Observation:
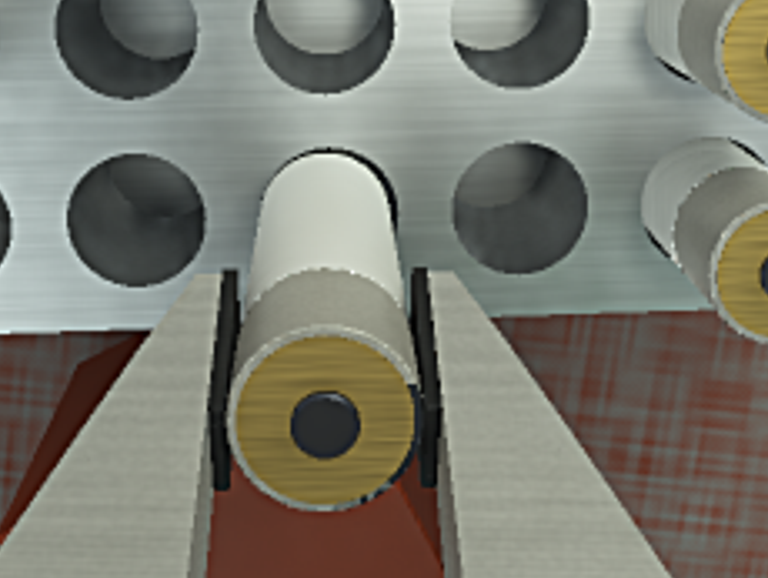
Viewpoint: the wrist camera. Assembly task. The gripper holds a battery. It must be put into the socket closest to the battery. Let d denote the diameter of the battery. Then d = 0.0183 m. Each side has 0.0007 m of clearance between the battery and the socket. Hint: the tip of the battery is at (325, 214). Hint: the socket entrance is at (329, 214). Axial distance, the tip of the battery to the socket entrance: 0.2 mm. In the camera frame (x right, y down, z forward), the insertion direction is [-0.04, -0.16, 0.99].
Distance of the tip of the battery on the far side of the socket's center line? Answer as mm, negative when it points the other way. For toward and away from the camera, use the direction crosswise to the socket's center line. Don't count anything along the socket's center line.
-0.1
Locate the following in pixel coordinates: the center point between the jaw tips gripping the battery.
(325, 305)
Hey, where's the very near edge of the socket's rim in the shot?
(329, 147)
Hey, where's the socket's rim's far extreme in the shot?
(329, 280)
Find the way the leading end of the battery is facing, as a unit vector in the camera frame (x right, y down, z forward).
[-0.04, -0.16, 0.99]
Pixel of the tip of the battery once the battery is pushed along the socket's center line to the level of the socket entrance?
(325, 214)
